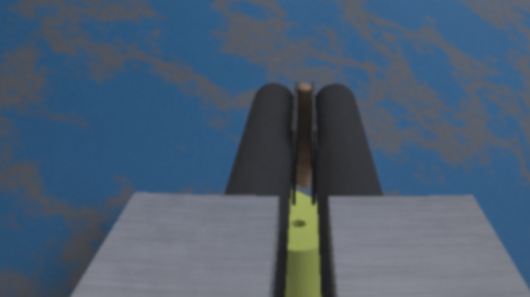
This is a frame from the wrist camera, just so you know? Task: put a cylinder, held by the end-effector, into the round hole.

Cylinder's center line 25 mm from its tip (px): x=304, y=100
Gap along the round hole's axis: 13 mm
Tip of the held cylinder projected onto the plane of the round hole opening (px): x=302, y=225
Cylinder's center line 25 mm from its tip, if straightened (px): x=304, y=99
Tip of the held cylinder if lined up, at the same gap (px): x=298, y=183
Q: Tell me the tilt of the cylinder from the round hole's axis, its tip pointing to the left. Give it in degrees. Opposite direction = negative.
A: +0.5
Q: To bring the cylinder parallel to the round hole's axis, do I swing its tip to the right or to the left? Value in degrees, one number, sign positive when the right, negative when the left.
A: +0.5
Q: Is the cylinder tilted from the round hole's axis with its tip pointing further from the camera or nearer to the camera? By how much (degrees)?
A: Further, 1.6°
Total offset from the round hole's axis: 2 mm
